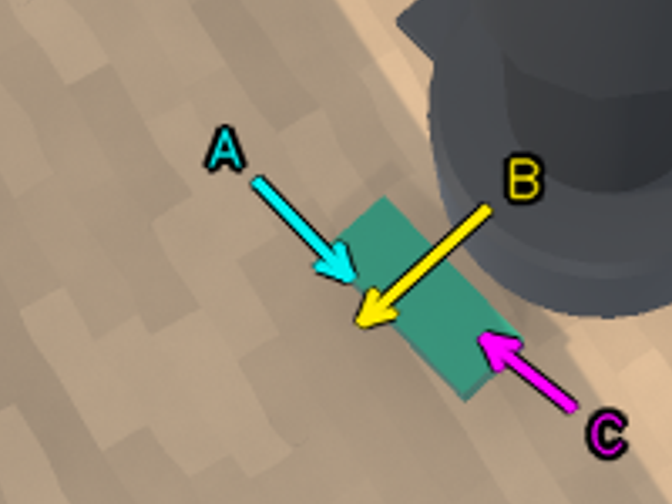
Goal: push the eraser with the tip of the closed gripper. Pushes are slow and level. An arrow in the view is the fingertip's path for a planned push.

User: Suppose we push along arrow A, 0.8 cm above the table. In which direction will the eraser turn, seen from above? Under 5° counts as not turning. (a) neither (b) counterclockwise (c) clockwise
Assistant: b
